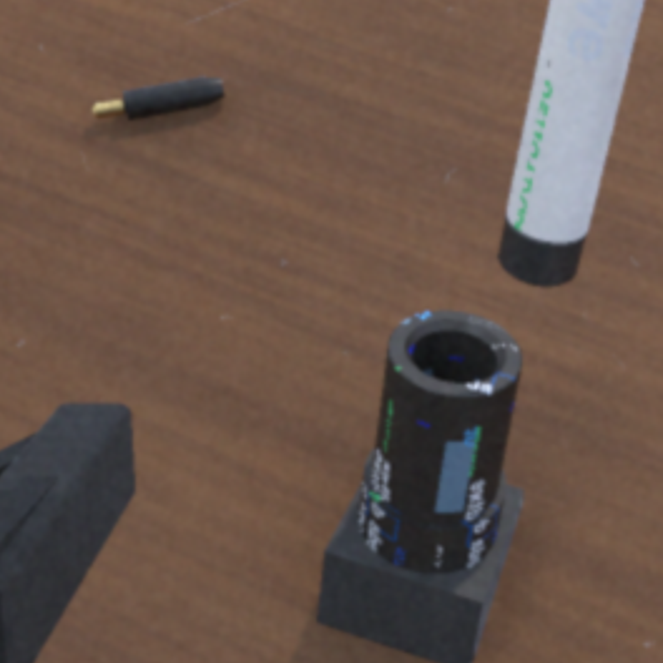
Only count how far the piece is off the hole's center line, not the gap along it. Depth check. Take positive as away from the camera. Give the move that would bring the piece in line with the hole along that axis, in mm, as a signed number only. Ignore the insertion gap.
+6.0
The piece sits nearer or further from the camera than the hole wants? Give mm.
Nearer, 6.0 mm.
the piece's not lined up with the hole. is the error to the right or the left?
to the right
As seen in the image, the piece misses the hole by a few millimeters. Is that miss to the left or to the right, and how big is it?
To the right, 15.7 mm
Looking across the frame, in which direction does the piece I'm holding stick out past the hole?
To the right.
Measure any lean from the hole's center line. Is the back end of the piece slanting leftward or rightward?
It slants rightward.
